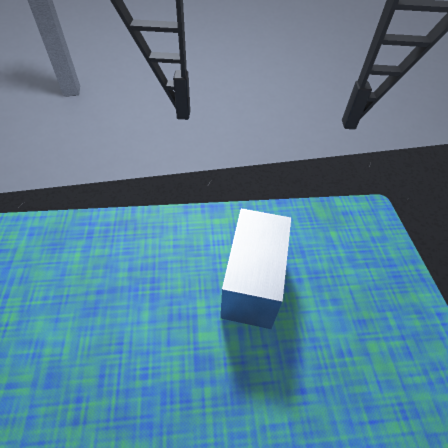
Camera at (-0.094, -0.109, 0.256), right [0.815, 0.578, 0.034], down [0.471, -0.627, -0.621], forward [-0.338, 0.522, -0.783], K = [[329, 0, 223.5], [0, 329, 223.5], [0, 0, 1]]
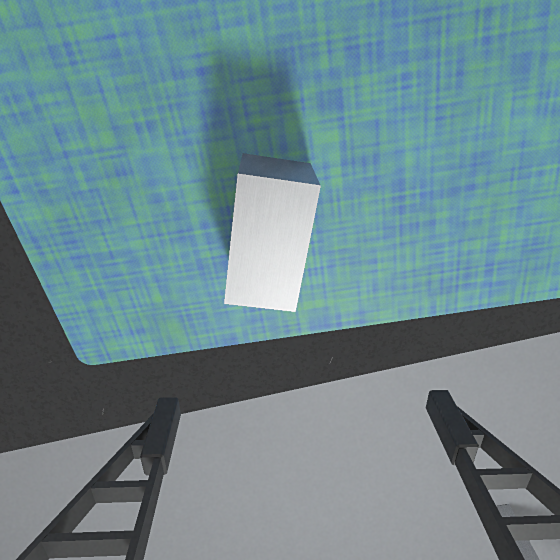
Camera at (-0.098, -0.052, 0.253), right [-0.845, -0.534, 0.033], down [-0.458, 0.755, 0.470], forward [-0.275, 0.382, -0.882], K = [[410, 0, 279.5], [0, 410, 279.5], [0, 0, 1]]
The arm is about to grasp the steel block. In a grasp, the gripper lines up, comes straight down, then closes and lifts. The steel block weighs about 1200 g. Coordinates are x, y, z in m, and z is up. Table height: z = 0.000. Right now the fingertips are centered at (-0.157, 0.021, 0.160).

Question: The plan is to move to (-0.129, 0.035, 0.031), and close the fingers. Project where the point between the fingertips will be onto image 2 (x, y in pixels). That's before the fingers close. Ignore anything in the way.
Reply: (232, 236)

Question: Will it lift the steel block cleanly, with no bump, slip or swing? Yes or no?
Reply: No

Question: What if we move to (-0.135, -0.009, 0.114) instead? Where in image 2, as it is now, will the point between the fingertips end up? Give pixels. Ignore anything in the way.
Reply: (290, 234)

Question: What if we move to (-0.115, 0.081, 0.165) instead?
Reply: (95, 484)

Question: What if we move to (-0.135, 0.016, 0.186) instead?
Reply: (247, 434)

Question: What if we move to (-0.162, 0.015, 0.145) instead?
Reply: (323, 362)
